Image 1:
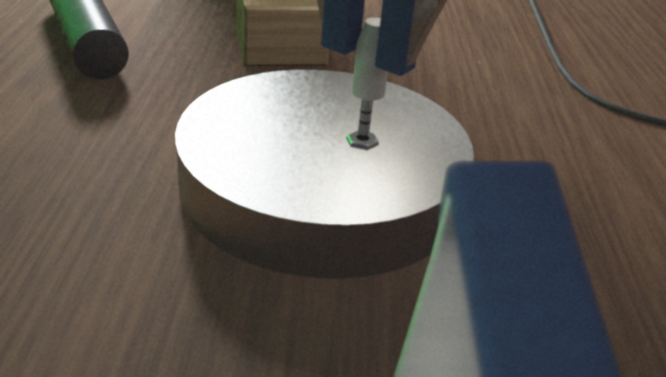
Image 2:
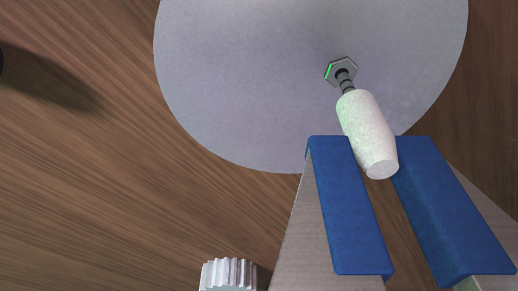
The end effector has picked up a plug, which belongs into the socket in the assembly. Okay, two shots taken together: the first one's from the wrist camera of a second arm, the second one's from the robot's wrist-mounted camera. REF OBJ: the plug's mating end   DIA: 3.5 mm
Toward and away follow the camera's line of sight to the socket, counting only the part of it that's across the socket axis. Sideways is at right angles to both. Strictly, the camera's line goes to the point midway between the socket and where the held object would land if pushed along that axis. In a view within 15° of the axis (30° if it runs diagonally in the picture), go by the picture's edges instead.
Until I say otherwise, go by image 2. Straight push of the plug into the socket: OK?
Yes. It's lined up and straight, so guide it straight in.

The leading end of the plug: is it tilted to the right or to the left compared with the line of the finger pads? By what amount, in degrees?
0 degrees

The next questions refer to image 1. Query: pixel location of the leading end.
(363, 133)

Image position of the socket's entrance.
(362, 137)

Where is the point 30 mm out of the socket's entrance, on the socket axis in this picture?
(373, 45)

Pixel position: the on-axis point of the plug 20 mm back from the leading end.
(370, 74)

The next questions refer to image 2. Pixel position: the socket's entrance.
(341, 74)

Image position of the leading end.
(342, 76)

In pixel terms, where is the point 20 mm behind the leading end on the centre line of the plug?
(361, 119)

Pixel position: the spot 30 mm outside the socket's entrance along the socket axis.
(371, 145)

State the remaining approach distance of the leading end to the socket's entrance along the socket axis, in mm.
1.3 mm

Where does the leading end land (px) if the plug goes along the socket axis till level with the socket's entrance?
(341, 74)

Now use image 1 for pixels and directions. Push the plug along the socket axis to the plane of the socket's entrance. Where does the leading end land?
(362, 137)
